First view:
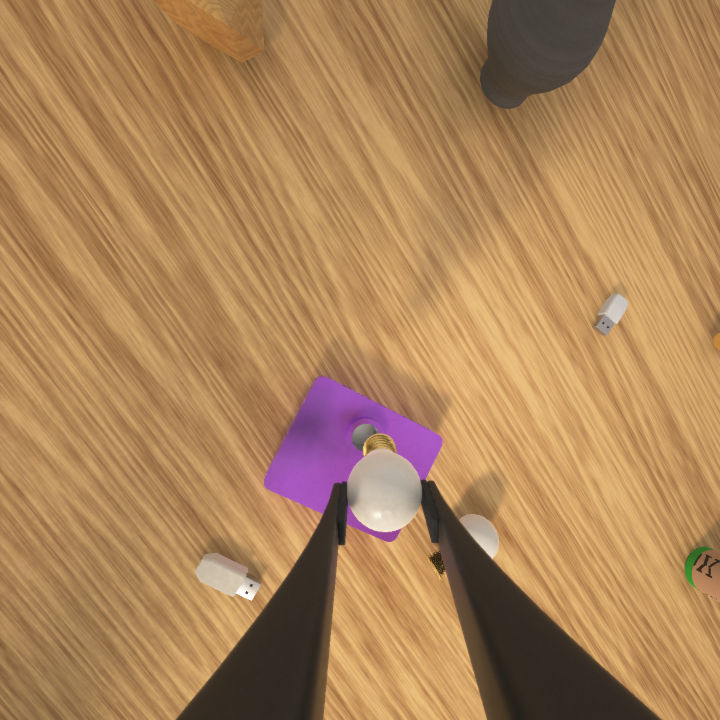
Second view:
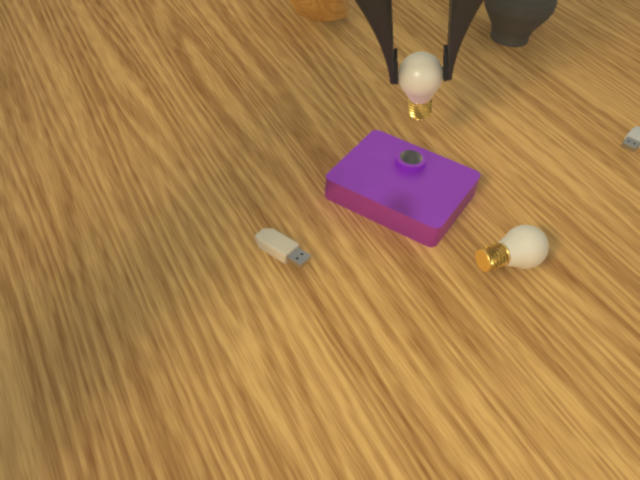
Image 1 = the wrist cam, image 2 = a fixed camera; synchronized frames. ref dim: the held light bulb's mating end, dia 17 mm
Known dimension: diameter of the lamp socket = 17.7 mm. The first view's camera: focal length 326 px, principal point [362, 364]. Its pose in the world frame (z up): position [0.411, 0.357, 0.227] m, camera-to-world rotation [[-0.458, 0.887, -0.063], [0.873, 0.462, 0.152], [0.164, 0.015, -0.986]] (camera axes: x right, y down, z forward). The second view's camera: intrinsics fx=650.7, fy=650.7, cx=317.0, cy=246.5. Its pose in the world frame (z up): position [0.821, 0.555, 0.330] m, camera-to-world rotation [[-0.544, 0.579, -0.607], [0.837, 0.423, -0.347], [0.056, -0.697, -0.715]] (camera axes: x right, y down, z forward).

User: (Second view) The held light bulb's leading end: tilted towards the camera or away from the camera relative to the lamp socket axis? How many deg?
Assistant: 14 degrees away
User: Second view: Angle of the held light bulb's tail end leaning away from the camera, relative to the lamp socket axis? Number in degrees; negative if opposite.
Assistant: -14
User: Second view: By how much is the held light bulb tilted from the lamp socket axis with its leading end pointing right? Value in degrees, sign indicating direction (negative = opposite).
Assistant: 8
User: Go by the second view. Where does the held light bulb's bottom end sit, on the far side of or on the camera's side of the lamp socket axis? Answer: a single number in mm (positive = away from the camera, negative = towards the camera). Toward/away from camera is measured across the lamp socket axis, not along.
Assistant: 4.0
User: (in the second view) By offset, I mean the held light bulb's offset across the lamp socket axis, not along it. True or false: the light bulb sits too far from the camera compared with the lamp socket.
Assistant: True
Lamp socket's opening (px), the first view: [365, 437]
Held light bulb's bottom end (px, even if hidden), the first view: [379, 447]
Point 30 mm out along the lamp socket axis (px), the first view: [375, 450]
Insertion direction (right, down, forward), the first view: [-0.16, -0.01, 0.99]
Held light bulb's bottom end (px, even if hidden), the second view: [420, 112]
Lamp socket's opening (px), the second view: [411, 157]
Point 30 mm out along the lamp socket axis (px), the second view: [417, 124]
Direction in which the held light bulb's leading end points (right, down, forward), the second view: [0.13, 0.53, 0.84]
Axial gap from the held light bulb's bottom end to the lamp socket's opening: 38.2 mm
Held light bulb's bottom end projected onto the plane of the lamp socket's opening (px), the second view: [411, 153]
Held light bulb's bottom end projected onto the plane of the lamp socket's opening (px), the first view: [366, 431]
